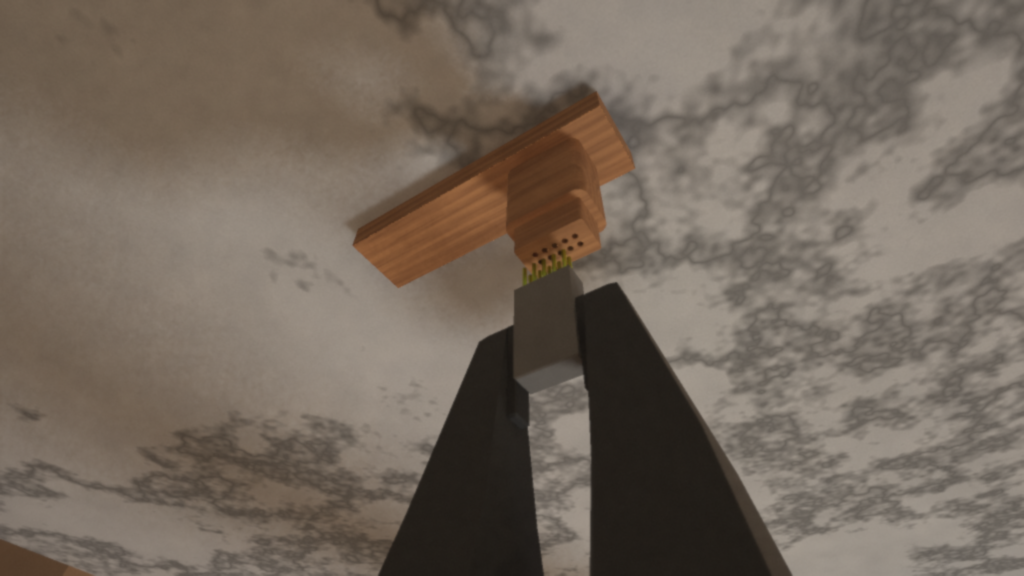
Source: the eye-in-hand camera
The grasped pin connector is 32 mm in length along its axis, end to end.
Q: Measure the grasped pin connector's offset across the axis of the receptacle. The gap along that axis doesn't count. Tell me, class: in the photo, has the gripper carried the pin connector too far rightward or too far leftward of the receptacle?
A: It has carried it too far leftward.
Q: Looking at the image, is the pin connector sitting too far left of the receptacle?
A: Yes
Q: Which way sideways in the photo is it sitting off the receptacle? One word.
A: left
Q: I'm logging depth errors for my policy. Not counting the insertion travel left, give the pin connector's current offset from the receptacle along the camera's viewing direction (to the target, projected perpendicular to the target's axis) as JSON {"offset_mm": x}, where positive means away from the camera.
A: {"offset_mm": 2.6}
